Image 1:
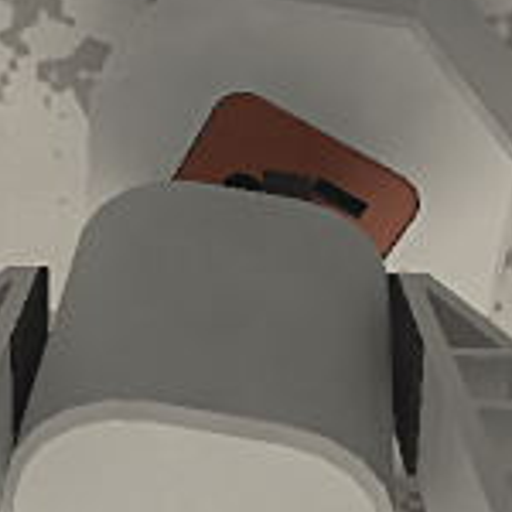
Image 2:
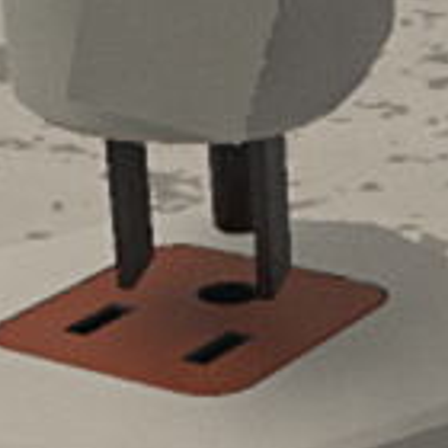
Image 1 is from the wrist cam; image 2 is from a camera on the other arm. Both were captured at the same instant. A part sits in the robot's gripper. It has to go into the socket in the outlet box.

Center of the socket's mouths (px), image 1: (281, 214)
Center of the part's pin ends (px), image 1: (239, 211)
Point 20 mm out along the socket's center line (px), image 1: (255, 297)
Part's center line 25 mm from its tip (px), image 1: (224, 324)
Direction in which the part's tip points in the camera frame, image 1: [0.10, -0.55, 0.83]
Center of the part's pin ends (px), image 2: (221, 255)
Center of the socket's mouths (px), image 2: (191, 314)
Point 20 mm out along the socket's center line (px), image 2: (183, 97)
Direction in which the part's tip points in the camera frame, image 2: [0.04, 0.88, 0.47]
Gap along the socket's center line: 4 mm
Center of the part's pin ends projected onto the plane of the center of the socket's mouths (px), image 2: (222, 294)
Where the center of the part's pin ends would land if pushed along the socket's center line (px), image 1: (244, 197)
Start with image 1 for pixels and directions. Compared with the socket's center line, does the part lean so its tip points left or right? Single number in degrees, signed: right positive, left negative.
-6
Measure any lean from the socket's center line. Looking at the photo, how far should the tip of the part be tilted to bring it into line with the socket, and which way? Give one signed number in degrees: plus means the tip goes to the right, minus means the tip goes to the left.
6°
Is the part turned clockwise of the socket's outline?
No.
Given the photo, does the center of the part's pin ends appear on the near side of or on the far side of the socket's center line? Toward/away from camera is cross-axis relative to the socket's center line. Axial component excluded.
Near side
